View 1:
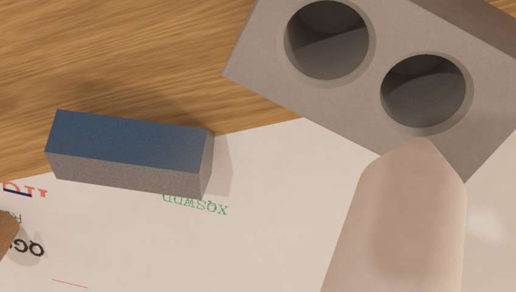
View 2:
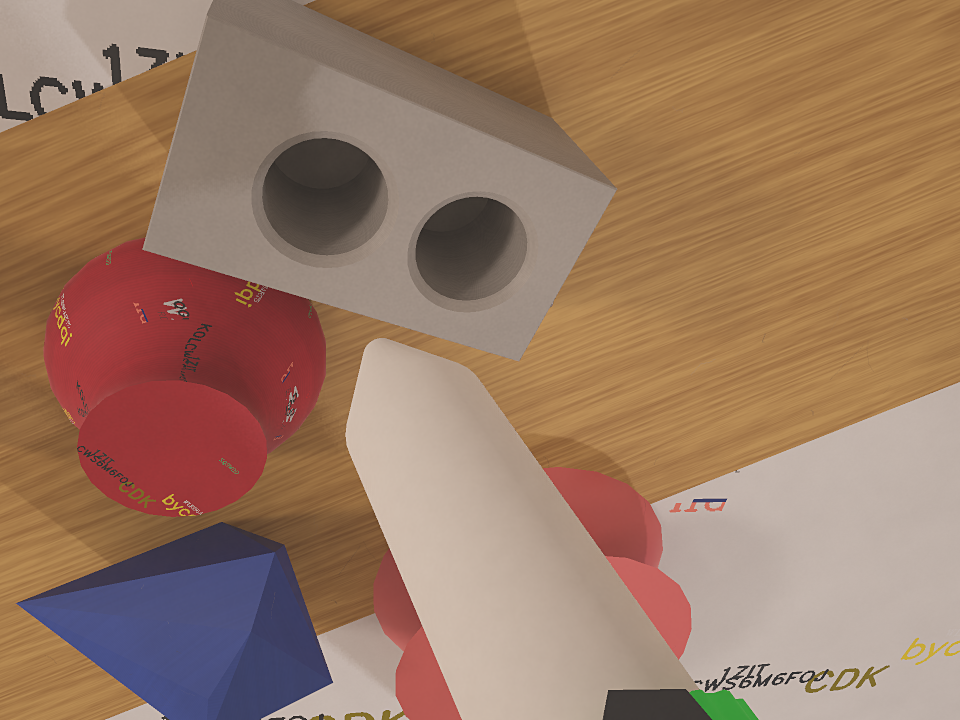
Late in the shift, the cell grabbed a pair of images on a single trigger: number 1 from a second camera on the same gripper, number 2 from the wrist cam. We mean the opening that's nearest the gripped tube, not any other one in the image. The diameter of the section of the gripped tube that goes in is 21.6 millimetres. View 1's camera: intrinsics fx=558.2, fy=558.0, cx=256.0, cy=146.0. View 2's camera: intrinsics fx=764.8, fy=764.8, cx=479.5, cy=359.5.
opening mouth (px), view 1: (422, 95)
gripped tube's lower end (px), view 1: (420, 147)
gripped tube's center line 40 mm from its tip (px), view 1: (395, 265)
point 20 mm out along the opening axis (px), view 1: (430, 130)
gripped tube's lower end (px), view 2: (379, 352)
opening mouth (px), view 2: (326, 203)
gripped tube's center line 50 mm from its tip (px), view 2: (506, 578)
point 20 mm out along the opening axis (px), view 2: (331, 246)
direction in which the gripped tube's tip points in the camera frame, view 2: [-0.39, -0.53, 0.75]
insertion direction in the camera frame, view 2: [-0.20, -0.56, 0.81]
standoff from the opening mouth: 4.3 cm
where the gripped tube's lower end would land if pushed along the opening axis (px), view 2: (360, 240)
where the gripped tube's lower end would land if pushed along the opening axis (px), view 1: (407, 67)

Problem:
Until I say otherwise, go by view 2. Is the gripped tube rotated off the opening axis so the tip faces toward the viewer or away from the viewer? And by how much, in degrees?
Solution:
toward, 1°

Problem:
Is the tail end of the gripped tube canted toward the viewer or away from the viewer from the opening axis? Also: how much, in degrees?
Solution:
away, 1°

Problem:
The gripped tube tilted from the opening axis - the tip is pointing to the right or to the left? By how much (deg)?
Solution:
left, 11°

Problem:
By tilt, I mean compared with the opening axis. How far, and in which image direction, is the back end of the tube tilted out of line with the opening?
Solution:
11° to the right

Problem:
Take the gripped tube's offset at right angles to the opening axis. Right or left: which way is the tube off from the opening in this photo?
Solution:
It's off to the right.

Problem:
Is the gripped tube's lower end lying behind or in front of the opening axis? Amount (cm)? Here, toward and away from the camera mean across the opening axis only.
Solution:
behind, 0.9 cm

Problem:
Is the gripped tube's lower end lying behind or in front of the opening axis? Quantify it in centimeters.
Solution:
behind, 0.9 cm

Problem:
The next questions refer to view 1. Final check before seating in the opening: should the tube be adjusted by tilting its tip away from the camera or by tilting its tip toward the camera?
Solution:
It should be adjusted by tilting its tip 4° toward the camera.
